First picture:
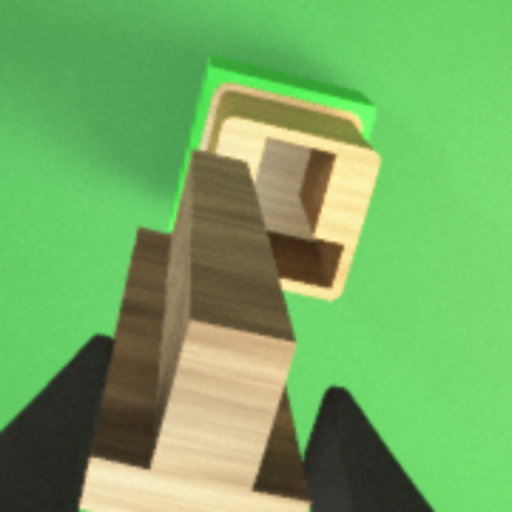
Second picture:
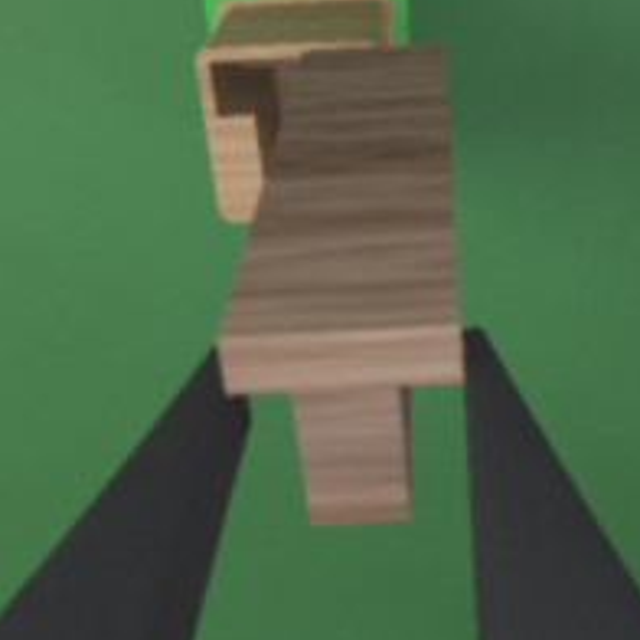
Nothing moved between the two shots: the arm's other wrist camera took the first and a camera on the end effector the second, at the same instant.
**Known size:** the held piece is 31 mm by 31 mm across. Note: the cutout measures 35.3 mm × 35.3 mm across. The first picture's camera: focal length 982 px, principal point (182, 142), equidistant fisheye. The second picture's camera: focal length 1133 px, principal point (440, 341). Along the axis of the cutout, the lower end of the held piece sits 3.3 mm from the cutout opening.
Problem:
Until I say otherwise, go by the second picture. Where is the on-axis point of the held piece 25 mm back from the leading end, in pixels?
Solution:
(375, 157)
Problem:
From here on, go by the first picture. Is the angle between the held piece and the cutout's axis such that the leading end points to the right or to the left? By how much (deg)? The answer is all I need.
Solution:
1 deg left
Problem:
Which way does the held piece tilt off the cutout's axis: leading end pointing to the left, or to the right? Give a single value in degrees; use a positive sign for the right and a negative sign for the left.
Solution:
-1
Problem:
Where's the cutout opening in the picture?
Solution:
(283, 211)
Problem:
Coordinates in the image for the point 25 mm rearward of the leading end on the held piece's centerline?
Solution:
(206, 241)
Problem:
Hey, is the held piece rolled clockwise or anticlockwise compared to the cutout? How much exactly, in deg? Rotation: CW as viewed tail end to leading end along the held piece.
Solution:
0 deg
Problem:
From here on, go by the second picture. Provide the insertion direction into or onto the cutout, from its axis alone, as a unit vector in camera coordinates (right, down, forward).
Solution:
[-0.01, -0.49, 0.87]
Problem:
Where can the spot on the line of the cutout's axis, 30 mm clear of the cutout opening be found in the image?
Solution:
(282, 182)
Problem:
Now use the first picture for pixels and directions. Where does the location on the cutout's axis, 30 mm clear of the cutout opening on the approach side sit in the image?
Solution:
(294, 248)
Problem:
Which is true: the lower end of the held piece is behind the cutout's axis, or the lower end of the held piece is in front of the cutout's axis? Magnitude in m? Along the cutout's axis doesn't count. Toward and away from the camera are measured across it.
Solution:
0.0031 m in front
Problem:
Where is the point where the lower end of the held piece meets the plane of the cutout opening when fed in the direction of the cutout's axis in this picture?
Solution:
(205, 210)
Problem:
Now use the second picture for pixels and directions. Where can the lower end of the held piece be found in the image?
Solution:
(379, 114)
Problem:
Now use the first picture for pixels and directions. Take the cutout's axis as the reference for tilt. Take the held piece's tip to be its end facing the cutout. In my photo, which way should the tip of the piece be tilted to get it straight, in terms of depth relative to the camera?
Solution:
Toward the camera
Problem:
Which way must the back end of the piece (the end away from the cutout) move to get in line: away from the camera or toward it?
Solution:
Away from the camera
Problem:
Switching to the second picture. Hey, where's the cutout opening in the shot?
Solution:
(296, 134)
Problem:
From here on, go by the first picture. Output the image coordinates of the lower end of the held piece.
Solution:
(205, 214)
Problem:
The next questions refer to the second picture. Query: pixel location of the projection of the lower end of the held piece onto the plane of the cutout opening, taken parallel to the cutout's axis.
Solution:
(379, 110)
